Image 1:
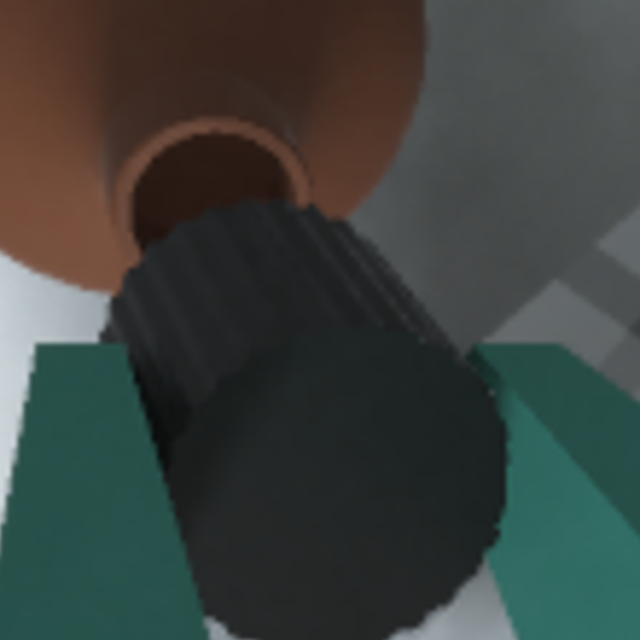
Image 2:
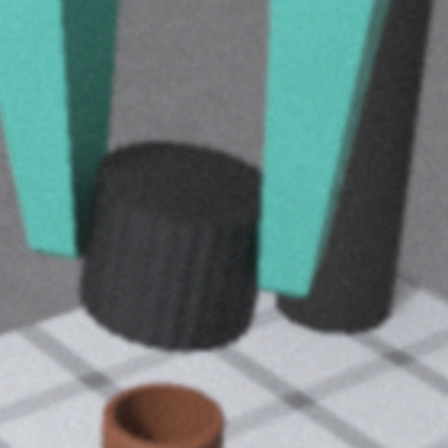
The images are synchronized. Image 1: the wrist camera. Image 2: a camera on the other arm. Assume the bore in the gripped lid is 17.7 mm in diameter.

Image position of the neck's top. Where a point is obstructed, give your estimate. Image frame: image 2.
[163, 414]

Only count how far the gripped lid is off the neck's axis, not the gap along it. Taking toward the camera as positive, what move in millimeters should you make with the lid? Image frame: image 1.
2 mm

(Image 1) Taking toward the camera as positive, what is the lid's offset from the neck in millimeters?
-2 mm

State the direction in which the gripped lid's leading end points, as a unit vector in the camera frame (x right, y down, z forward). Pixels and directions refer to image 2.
[-0.18, 0.84, 0.50]

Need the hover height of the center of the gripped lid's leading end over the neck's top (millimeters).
18

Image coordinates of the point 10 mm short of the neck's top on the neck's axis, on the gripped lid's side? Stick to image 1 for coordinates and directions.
[234, 270]

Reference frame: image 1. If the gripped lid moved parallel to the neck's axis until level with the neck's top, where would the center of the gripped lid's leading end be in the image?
[214, 231]

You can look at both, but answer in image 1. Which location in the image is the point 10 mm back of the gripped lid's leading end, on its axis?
[298, 425]

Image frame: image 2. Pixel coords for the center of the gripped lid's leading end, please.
[166, 303]

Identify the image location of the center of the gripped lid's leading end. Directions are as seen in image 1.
[253, 346]

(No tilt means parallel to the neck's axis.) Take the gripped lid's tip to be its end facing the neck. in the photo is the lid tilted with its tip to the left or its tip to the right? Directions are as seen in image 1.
left

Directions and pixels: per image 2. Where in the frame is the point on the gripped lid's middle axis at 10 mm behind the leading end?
[179, 235]

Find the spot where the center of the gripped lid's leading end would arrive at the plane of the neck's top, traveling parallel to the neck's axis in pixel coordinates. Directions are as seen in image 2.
[160, 421]

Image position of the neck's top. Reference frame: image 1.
[213, 211]

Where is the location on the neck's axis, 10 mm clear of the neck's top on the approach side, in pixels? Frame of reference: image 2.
[166, 350]
